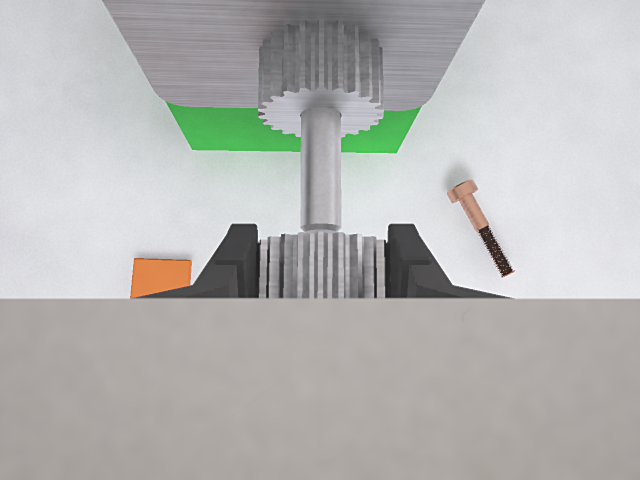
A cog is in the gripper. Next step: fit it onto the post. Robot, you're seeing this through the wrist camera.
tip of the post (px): (320, 232)
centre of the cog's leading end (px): (323, 245)
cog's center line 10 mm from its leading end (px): (323, 289)
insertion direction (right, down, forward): [0.00, -0.98, 0.19]
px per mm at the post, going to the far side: 0.8
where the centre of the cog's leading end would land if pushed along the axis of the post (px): (323, 231)
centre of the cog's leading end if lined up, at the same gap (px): (320, 246)
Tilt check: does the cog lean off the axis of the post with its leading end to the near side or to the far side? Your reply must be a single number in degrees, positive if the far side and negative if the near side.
1
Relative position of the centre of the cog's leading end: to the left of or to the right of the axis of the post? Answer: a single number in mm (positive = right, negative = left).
0.6
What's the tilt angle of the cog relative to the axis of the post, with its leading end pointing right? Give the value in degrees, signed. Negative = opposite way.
0
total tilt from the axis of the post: 1°
